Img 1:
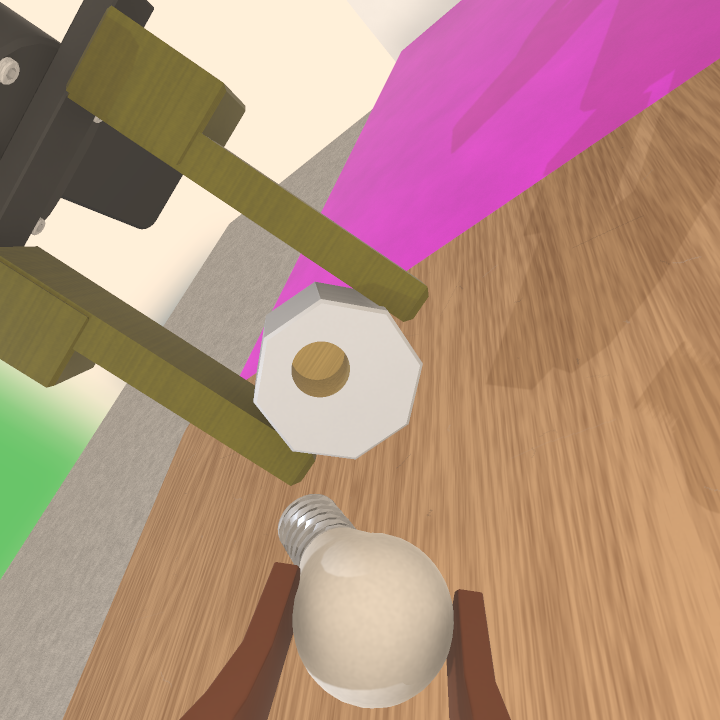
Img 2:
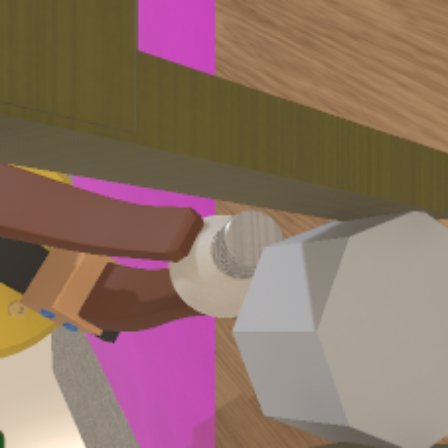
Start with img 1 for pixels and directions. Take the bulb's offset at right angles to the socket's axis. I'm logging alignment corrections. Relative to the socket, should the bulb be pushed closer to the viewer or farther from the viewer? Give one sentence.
It should be pushed closer to the viewer.

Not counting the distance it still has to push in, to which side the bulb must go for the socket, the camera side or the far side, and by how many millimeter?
To the camera side, 19 mm.

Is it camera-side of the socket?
No.

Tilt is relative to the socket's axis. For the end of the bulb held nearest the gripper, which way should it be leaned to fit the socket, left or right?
left

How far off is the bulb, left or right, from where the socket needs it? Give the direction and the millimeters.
7 mm left

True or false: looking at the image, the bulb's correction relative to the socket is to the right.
True

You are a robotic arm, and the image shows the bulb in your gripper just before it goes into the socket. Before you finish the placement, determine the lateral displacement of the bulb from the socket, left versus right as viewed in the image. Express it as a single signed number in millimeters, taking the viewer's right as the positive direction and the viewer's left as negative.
-7 mm

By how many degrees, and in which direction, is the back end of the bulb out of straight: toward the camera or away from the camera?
4°, away from the camera
